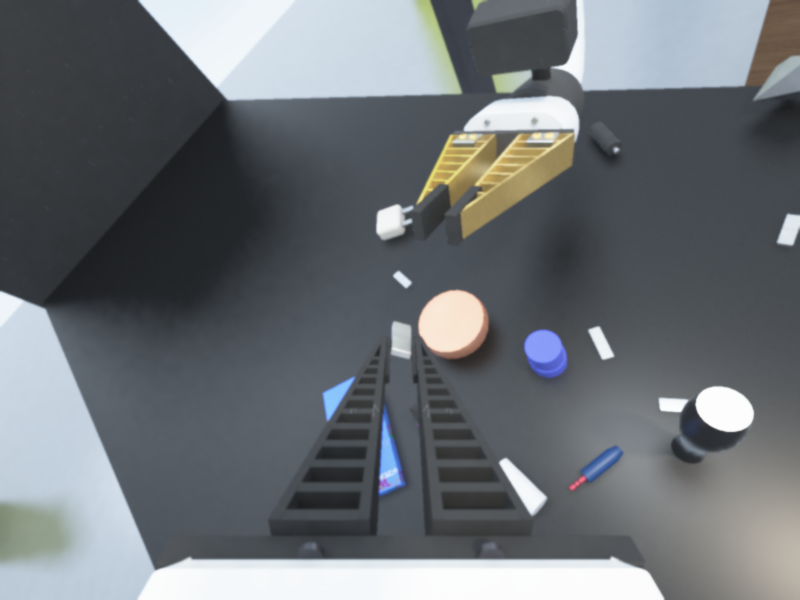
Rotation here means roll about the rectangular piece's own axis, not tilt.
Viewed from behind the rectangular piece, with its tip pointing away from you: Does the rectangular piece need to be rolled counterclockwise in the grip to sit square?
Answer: Yes

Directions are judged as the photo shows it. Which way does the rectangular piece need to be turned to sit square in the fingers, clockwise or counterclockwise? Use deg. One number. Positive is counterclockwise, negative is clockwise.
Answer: 15
